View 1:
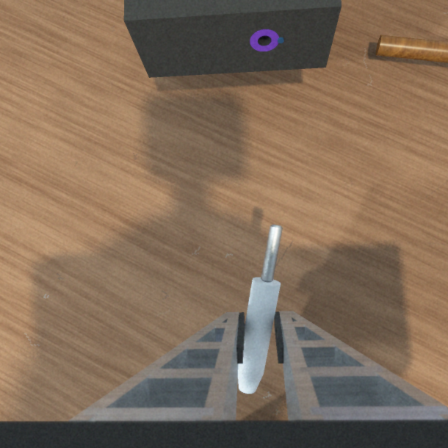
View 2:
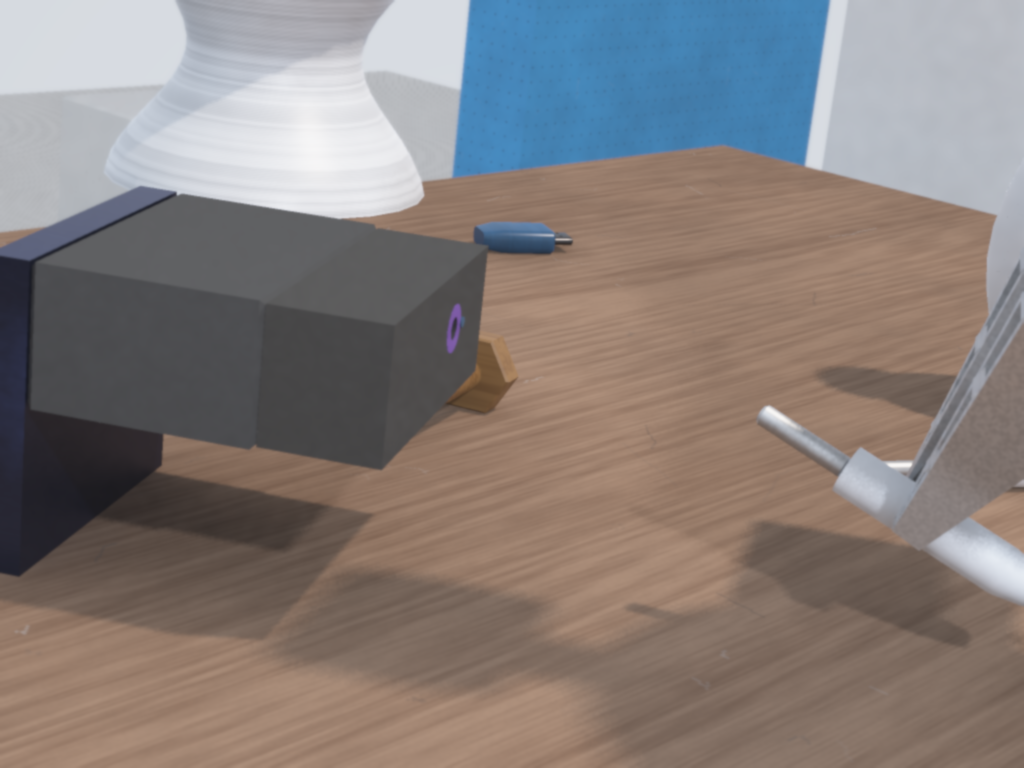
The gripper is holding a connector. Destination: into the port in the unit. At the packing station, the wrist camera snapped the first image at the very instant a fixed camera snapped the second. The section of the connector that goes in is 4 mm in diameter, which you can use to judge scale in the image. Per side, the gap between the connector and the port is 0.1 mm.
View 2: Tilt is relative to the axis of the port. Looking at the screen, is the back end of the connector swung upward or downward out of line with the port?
downward
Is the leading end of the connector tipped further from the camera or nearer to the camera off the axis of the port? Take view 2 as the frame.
further
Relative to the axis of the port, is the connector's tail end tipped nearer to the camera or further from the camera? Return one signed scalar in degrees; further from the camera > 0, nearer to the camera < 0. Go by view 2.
-4.8
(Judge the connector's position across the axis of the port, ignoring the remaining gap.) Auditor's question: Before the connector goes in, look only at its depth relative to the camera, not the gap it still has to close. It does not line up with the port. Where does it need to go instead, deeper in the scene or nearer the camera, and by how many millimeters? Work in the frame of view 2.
Nearer the camera, 4.1 mm
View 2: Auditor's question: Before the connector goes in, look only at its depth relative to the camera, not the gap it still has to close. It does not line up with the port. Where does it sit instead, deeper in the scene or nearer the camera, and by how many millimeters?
Deeper in the scene, 4.1 mm
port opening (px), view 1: [264, 40]
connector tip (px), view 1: [276, 225]
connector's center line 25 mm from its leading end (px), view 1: [262, 301]
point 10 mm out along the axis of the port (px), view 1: [265, 70]
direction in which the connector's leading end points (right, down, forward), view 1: [0.15, -0.96, -0.25]
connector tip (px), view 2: [760, 413]
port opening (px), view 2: [453, 328]
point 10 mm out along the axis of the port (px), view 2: [507, 337]
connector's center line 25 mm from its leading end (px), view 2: [880, 491]
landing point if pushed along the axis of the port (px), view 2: [453, 359]
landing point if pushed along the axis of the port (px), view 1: [271, 55]
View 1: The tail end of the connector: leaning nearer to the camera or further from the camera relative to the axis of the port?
further
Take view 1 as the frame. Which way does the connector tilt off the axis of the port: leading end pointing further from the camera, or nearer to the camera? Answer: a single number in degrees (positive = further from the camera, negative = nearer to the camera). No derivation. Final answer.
-20.6
